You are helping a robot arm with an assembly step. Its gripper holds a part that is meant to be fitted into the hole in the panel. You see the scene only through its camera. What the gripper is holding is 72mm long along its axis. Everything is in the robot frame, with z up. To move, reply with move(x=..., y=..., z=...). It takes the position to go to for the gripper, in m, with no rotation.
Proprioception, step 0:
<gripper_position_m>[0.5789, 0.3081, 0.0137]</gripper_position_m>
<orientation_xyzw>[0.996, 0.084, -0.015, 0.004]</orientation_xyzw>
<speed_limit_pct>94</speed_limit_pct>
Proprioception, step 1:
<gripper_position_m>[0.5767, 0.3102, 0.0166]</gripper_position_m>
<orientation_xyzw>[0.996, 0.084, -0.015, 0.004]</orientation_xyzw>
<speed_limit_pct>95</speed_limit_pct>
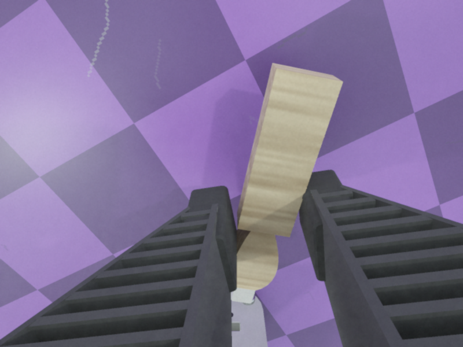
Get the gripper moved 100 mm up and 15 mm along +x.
move(x=0.5917, y=0.3102, z=0.1166)
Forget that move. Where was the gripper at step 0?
[0.5789, 0.3081, 0.0137]
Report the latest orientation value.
[0.996, 0.084, -0.015, 0.004]
